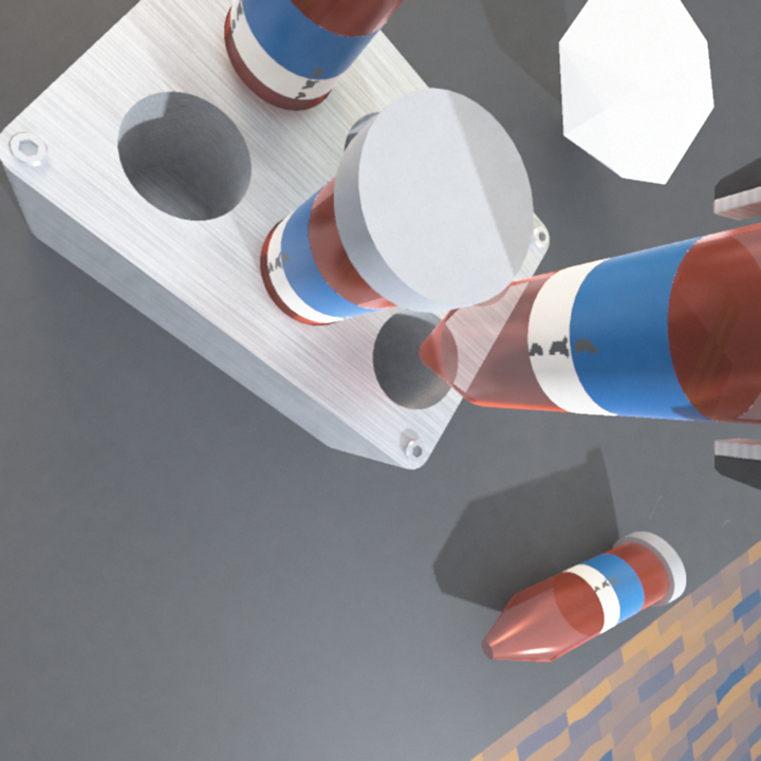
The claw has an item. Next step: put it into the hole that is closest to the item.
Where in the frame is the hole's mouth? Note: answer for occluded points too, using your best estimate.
(417, 358)
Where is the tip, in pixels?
(429, 352)
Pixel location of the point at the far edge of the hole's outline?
(458, 355)
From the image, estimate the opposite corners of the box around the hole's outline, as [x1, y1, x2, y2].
[372, 308, 458, 409]
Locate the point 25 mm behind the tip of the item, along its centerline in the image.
(487, 347)
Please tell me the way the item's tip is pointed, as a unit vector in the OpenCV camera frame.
[-0.48, 0.00, 0.88]
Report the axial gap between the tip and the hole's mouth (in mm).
2.8
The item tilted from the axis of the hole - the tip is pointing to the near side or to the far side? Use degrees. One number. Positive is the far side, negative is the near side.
0
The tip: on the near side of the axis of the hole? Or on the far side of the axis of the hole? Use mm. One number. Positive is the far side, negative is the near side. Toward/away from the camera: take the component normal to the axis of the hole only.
2.4
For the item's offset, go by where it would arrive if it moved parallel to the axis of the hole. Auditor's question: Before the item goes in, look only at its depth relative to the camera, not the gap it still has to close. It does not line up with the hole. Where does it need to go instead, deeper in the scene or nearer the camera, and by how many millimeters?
Nearer the camera, 2.4 mm
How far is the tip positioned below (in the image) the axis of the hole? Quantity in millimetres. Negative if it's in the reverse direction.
-1.5
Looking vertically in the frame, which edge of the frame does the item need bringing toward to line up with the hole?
The bottom edge
